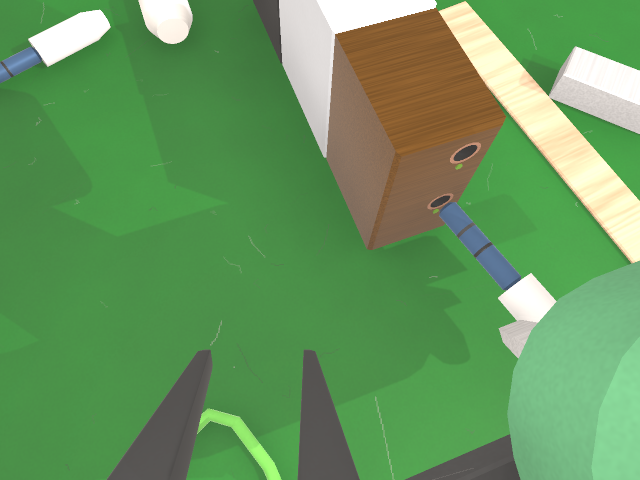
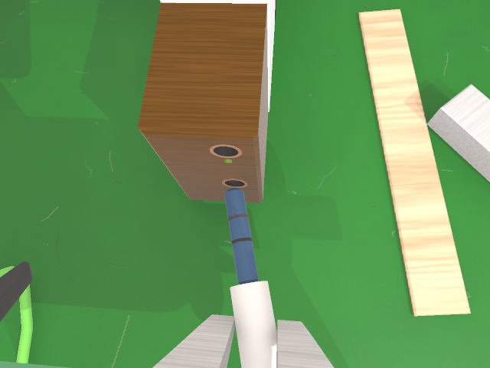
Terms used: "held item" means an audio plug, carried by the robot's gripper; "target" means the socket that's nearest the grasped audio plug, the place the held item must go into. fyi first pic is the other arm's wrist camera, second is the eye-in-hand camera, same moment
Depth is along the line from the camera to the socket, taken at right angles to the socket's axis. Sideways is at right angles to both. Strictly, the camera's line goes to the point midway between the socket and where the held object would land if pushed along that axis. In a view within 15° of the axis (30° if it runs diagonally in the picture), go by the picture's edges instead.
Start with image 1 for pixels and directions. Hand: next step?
Tilt the audio plug's rear end 12° left and 6° toward the camera, pivoting on its tip. Move the audio plug 1 mm left and 1 mm away from the camera. Then push it straight in.
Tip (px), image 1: (445, 207)
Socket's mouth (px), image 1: (440, 201)
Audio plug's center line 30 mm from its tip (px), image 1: (514, 285)
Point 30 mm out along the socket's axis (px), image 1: (487, 289)
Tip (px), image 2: (233, 190)
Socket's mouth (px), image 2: (234, 183)
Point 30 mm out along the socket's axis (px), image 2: (226, 276)
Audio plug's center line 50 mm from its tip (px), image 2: (260, 357)
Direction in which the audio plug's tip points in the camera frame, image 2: [-0.16, -0.93, 0.33]
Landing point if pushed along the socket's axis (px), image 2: (234, 182)
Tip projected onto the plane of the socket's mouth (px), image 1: (441, 199)
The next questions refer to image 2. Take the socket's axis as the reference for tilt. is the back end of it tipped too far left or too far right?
right
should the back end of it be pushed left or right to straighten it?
left
